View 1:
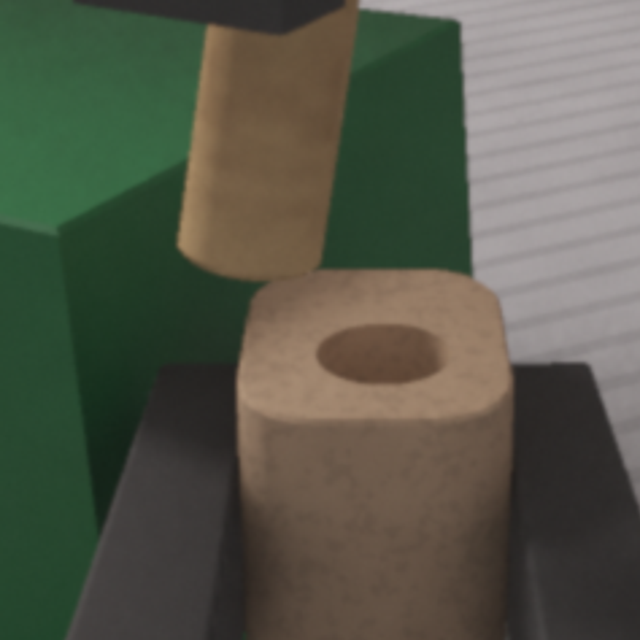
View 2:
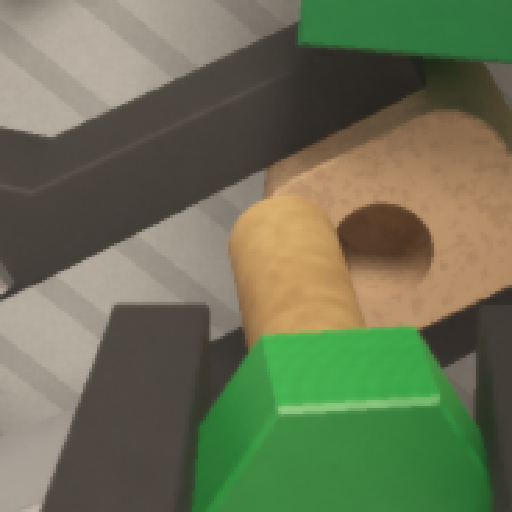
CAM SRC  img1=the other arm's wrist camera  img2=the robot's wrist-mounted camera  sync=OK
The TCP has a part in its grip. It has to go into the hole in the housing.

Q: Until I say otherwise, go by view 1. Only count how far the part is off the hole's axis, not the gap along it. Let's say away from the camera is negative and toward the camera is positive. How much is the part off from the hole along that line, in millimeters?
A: +6.4 mm

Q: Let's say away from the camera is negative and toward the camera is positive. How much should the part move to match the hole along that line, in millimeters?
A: -6.4 mm

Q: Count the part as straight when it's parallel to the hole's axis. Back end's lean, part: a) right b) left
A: a

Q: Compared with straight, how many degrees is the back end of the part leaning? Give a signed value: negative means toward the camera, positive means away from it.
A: +5.5°

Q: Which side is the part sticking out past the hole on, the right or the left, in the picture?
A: left

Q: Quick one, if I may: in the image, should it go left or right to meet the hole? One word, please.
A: right

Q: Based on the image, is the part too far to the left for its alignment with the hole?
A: Yes
